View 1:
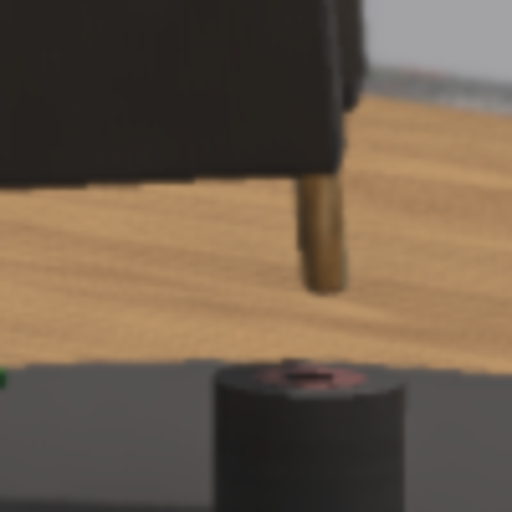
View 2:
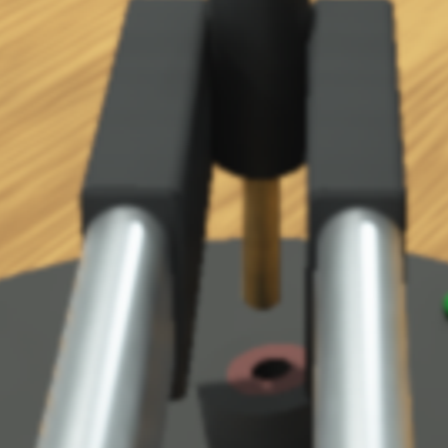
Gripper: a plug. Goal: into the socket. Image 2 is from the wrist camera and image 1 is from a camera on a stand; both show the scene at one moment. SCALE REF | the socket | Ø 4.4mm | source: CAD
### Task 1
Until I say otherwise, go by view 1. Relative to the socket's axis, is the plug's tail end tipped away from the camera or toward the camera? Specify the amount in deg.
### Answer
7° toward
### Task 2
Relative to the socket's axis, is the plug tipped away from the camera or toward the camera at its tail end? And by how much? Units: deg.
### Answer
7° toward
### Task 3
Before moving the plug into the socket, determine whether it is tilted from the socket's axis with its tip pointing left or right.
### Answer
Right
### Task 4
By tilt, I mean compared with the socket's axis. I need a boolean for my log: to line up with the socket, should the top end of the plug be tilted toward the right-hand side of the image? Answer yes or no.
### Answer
yes
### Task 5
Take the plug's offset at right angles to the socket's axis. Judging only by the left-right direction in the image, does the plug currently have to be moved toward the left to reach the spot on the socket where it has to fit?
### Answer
Yes
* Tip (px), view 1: (326, 290)
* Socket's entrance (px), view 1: (309, 377)
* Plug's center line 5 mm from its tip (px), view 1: (321, 231)
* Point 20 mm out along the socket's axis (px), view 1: (313, 132)
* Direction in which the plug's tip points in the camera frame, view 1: [0.06, 0.87, 0.50]
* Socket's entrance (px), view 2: (271, 369)
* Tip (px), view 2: (262, 302)
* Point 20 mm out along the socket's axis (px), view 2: (243, 200)
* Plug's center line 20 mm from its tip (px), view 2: (260, 136)
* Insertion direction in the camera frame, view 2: [0.13, 0.93, 0.34]
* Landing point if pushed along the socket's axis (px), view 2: (272, 362)
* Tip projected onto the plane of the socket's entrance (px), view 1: (324, 378)
